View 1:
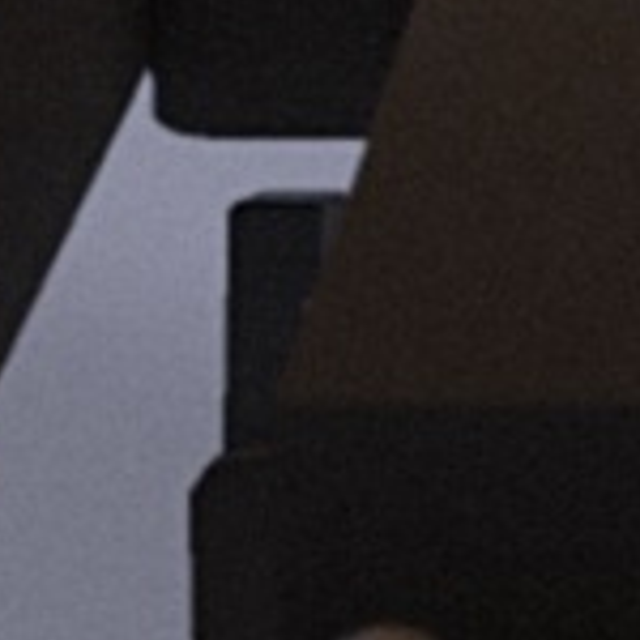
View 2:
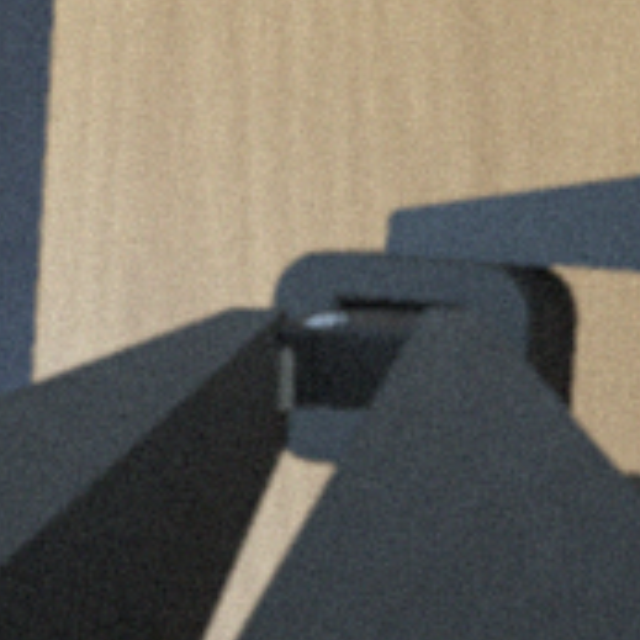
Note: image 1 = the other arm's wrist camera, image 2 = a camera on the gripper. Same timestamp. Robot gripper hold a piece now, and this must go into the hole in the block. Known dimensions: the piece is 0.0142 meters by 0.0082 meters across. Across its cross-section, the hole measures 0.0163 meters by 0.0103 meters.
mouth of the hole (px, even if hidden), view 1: (296, 78)
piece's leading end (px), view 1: (291, 194)
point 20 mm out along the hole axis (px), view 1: (301, 293)
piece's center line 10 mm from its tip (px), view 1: (289, 311)
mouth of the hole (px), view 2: (399, 345)
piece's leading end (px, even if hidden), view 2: (380, 347)
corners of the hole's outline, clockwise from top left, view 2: (339, 296), (465, 307), (460, 394), (333, 382)
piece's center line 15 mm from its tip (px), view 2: (364, 357)
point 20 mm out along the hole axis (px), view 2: (328, 354)
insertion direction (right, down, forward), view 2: [0.27, 0.01, 0.96]
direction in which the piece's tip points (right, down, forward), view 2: [-0.02, -0.01, 1.00]
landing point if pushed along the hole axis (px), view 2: (413, 342)
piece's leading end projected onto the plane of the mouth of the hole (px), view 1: (288, 84)
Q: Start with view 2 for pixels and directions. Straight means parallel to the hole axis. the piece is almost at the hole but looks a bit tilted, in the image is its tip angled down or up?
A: its tip is angled up.
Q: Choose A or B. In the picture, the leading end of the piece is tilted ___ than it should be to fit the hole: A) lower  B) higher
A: B
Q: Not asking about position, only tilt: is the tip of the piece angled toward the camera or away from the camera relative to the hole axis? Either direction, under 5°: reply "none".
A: away
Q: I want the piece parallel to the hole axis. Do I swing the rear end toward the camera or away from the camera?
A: away
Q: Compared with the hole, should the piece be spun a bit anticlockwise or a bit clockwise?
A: clockwise
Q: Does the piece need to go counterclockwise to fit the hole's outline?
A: No
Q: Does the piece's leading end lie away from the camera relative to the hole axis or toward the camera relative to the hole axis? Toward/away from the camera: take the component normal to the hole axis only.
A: toward
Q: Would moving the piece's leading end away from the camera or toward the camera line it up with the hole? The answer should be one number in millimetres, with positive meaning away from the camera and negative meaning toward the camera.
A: 1.9
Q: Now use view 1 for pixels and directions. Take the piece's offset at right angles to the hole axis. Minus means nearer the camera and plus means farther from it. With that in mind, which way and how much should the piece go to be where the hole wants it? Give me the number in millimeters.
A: +1.8 mm
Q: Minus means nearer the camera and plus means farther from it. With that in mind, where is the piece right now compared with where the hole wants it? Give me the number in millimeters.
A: -1.8 mm
